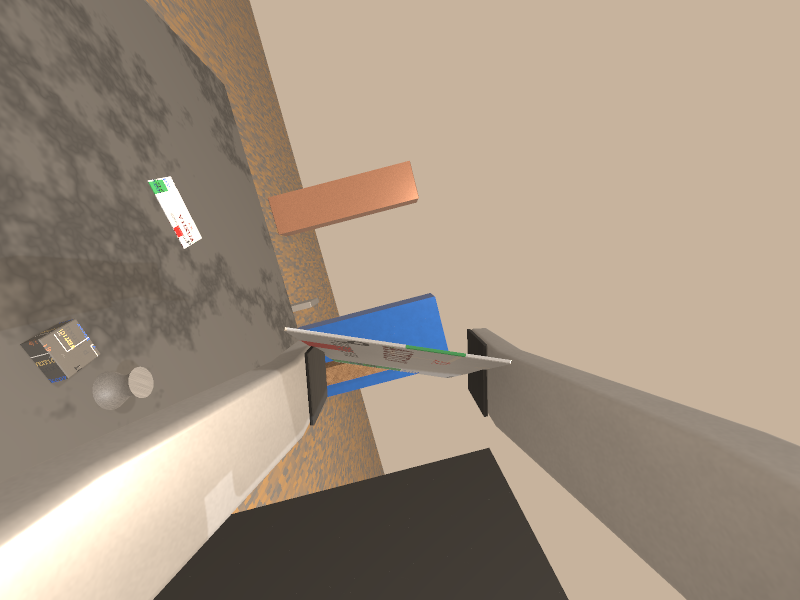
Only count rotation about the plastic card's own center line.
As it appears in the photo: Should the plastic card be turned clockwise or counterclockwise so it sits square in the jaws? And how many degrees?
counterclockwise, 11 degrees
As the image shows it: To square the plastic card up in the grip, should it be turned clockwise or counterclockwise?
counterclockwise
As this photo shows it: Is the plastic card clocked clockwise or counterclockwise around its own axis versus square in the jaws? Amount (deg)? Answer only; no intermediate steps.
clockwise, 11 degrees
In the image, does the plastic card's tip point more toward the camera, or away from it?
away
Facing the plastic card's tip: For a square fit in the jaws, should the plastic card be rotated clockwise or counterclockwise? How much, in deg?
clockwise, 11 degrees
